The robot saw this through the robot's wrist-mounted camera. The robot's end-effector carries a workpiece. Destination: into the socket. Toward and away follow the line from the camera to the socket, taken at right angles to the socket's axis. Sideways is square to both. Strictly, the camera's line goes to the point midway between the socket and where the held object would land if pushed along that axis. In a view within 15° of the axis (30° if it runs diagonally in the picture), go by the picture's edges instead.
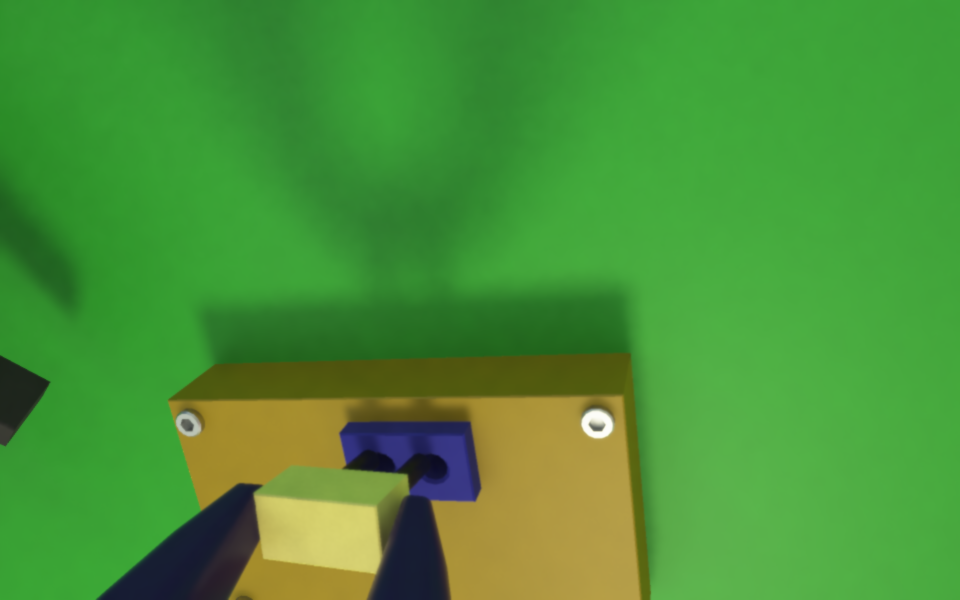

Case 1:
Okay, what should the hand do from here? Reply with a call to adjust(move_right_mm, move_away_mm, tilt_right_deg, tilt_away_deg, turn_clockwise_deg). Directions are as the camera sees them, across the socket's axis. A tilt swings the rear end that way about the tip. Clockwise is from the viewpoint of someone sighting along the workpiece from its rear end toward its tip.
adjust(2.8, 1.1, 9, 4, -1)
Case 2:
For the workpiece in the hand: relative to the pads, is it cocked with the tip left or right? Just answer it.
right
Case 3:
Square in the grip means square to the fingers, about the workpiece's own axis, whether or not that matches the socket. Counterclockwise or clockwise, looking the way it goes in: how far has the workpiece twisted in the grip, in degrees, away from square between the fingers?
counterclockwise, 5 degrees
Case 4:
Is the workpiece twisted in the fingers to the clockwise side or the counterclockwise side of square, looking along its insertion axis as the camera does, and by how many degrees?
the counterclockwise side, 5 degrees
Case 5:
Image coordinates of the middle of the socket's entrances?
[406, 468]
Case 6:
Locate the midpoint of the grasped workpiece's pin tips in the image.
[394, 461]
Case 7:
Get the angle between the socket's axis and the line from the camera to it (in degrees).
39°
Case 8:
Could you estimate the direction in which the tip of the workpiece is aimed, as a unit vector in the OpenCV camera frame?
[0.34, -0.21, 0.92]
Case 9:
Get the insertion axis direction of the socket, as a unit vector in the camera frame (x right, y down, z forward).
[0.25, -0.35, 0.90]
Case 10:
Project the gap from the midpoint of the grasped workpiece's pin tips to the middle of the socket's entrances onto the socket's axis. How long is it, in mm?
1.7 mm
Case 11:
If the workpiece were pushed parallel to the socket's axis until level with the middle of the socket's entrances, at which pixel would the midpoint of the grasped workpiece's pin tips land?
[397, 457]
